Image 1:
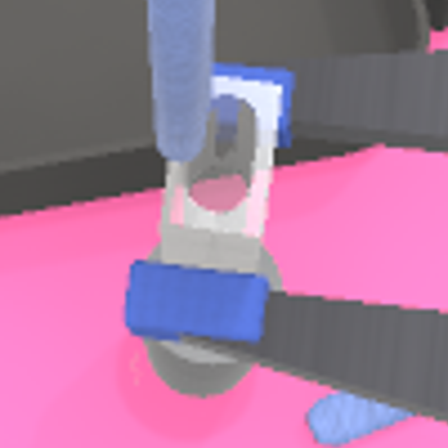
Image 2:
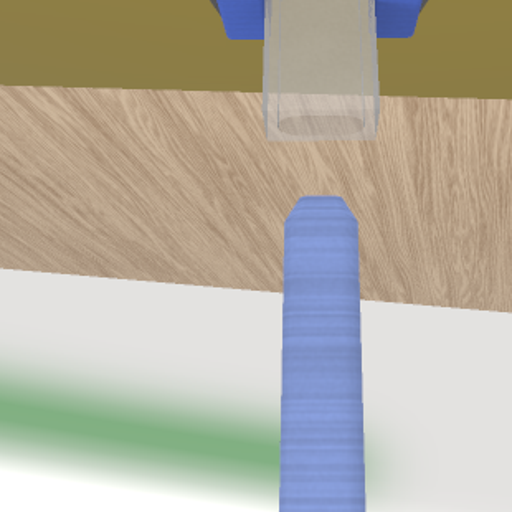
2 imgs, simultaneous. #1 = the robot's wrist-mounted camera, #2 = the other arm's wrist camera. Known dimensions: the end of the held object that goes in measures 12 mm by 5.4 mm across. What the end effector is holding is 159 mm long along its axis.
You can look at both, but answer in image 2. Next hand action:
Move the held object 5 mm closer to the camera. Then guide it straight in.
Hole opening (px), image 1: (222, 152)
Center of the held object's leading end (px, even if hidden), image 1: (184, 121)
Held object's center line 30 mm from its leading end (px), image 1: (183, 40)
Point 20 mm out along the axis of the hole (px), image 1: (226, 107)
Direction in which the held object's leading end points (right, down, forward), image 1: [0.03, 0.38, 0.92]
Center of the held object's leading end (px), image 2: (321, 198)
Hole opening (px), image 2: (321, 125)
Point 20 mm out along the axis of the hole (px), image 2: (322, 244)
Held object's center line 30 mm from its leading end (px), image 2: (321, 395)
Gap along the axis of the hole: 11 mm
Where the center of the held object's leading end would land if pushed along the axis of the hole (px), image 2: (320, 137)
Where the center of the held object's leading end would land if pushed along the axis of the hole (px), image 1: (184, 145)
